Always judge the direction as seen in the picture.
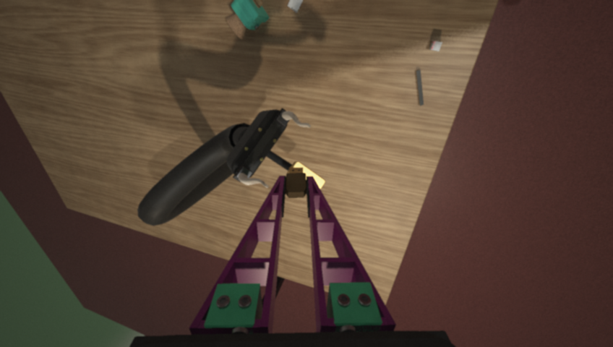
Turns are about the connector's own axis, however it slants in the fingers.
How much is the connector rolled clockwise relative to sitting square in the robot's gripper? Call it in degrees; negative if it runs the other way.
-2
